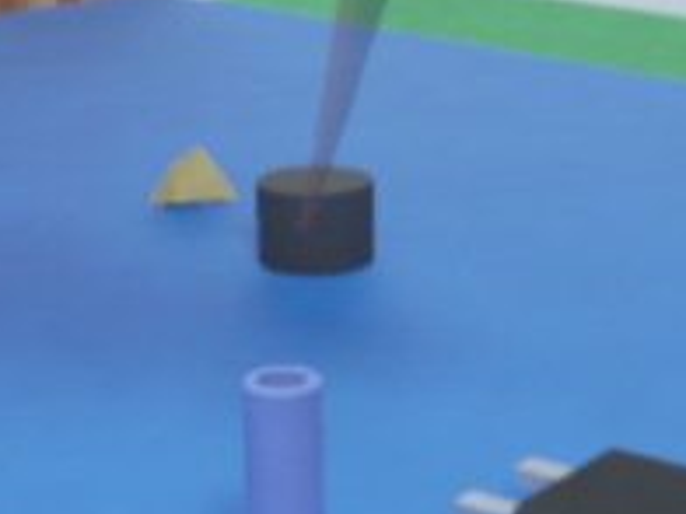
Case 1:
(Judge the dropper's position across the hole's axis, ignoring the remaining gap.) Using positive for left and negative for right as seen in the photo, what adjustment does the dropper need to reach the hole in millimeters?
+4 mm
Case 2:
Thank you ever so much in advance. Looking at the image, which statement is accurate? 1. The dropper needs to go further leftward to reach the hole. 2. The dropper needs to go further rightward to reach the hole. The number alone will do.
1
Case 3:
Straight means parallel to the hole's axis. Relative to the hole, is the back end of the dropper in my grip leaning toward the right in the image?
Yes
